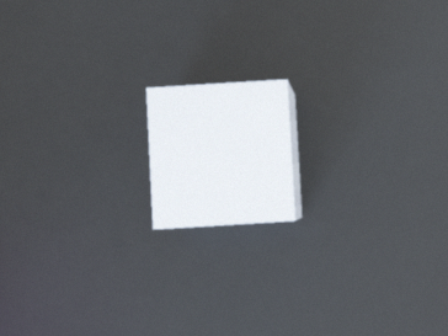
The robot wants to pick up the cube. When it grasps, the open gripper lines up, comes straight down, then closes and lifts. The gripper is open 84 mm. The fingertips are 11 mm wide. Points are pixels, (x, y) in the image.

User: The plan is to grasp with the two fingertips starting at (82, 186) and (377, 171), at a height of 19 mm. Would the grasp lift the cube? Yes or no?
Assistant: Yes
